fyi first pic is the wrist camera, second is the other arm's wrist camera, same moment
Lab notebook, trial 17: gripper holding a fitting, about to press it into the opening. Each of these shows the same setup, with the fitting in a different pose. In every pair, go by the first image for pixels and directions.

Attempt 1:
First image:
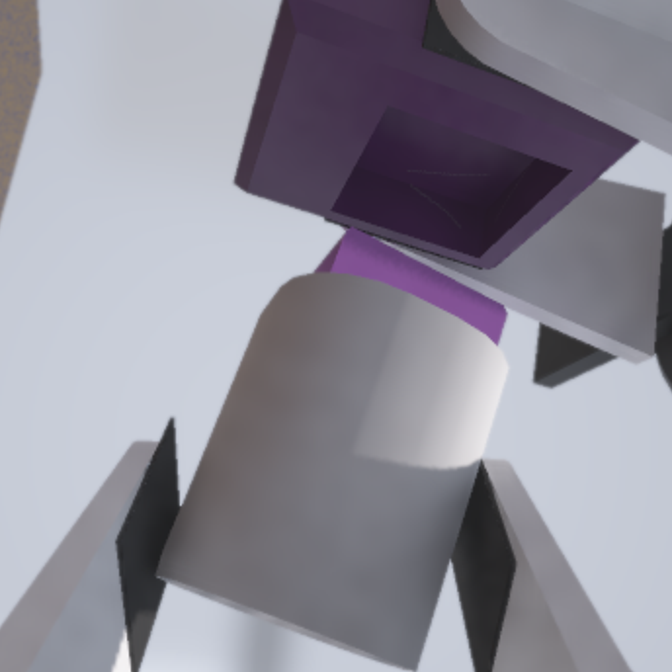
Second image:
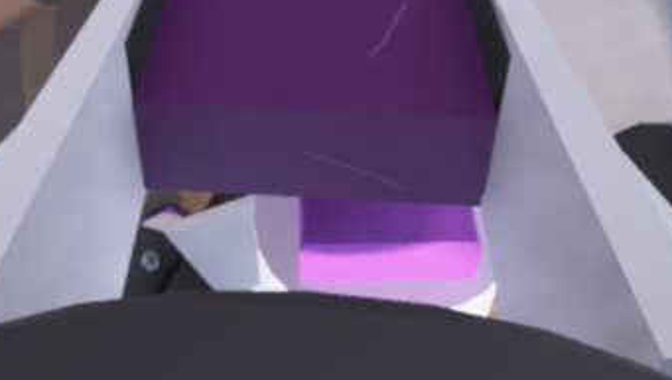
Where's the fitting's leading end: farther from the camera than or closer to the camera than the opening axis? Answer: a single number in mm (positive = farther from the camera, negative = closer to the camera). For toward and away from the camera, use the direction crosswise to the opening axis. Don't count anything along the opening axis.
7.7
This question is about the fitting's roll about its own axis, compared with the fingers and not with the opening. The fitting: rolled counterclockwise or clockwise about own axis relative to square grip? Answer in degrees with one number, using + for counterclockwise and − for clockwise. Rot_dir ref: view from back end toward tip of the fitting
-19
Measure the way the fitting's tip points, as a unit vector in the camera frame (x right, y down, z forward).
[0.34, -0.91, 0.25]

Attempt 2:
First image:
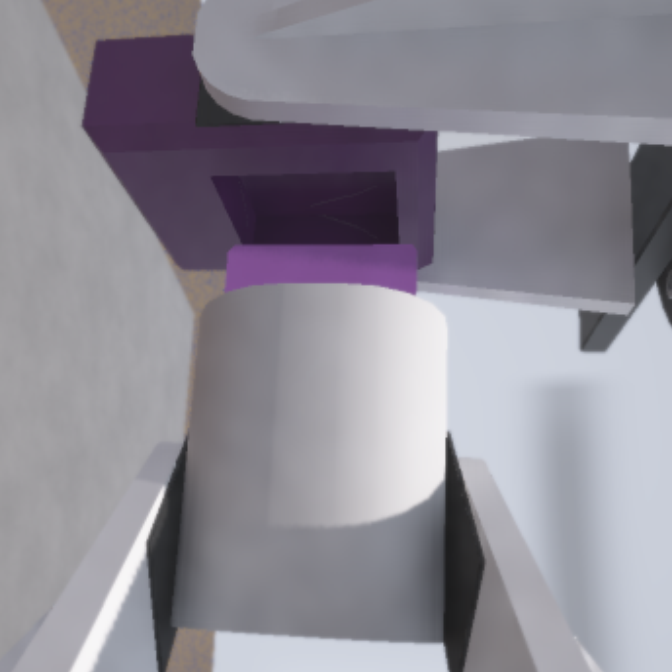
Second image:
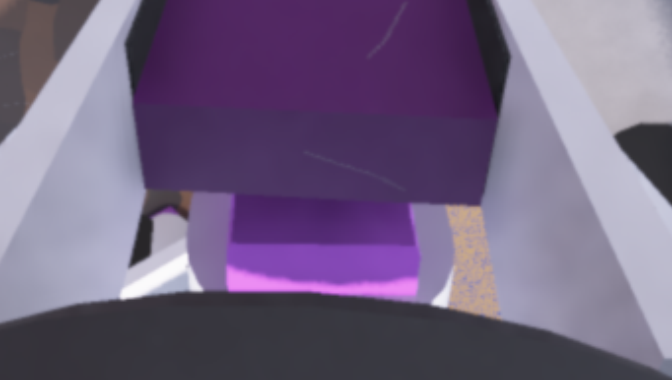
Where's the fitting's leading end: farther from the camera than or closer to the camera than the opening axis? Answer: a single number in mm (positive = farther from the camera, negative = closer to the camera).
-1.1
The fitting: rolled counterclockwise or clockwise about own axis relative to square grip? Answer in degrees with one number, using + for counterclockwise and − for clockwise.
5
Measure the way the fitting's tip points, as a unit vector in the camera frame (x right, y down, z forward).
[0.06, -0.97, 0.23]

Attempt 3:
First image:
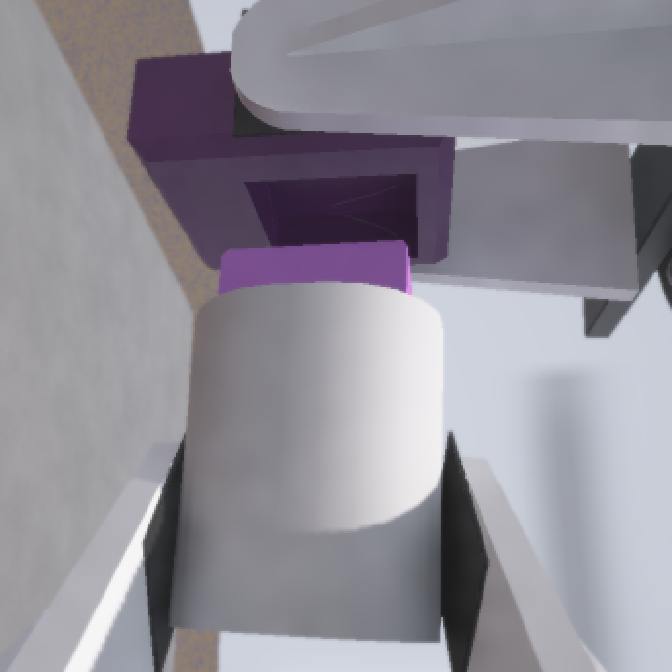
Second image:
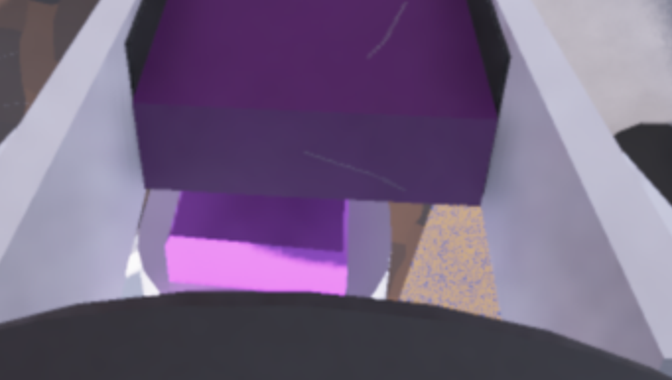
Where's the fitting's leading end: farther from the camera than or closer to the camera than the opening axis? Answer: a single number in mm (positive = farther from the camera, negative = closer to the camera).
-8.6
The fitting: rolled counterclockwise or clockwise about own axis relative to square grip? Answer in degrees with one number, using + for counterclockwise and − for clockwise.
10
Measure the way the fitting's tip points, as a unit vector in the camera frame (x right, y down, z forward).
[0.06, -0.97, 0.23]

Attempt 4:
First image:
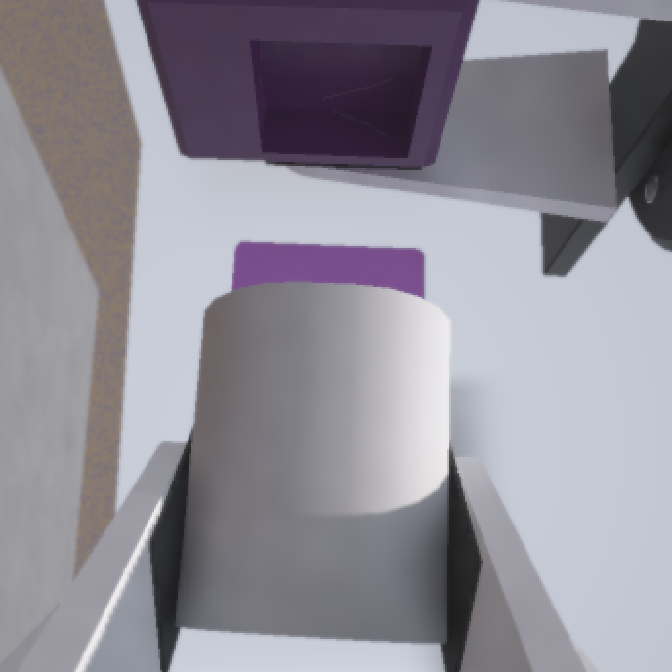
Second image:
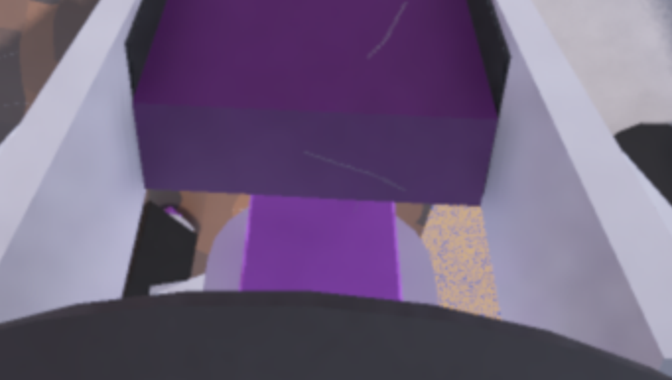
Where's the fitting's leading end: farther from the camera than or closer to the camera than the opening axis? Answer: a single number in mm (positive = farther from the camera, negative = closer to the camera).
0.0
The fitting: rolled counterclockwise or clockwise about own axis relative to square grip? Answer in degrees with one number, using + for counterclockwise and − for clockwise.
0
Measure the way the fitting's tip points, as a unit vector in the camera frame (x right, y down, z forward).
[0.06, -0.97, 0.23]

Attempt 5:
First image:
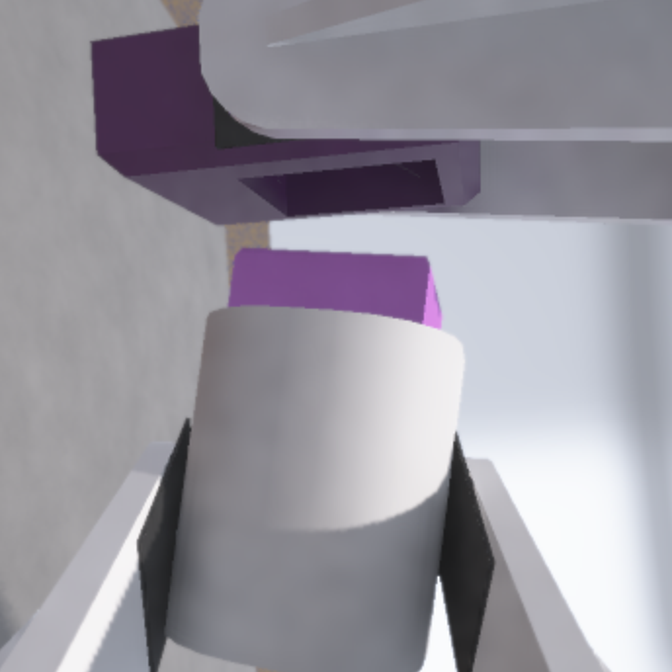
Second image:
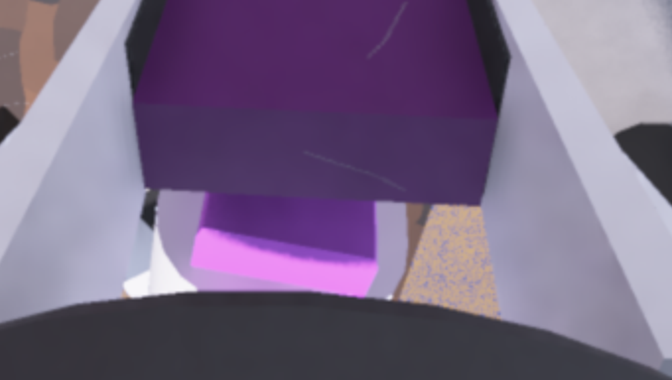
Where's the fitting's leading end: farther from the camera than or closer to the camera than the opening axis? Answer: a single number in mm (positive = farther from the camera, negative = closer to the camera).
-4.2
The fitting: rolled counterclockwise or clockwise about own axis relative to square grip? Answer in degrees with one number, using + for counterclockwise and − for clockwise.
13
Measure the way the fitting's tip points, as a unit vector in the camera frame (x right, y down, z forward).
[0.13, -0.99, 0.04]

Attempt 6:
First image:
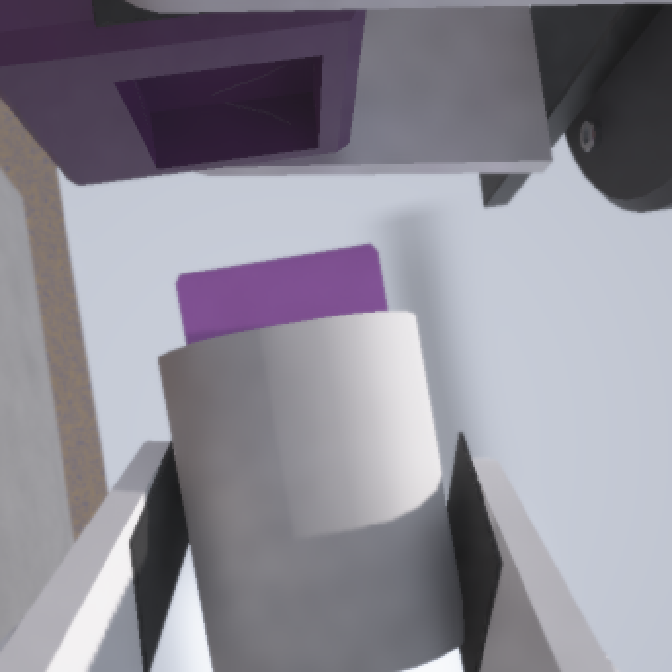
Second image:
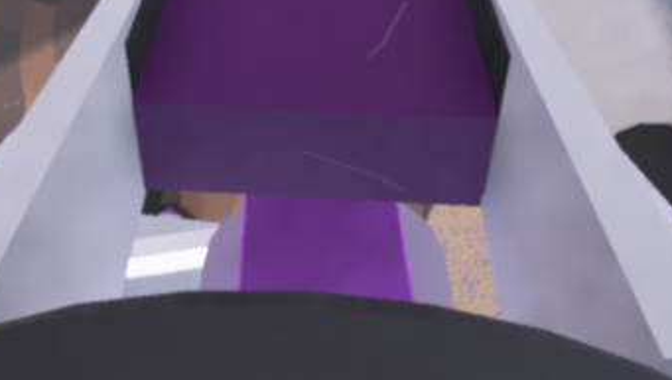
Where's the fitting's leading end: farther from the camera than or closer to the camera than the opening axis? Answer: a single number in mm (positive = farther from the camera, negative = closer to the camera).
-0.1
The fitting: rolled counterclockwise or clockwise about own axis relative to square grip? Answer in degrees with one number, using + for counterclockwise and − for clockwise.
-5
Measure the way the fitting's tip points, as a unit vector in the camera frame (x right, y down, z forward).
[-0.17, -0.99, -0.02]
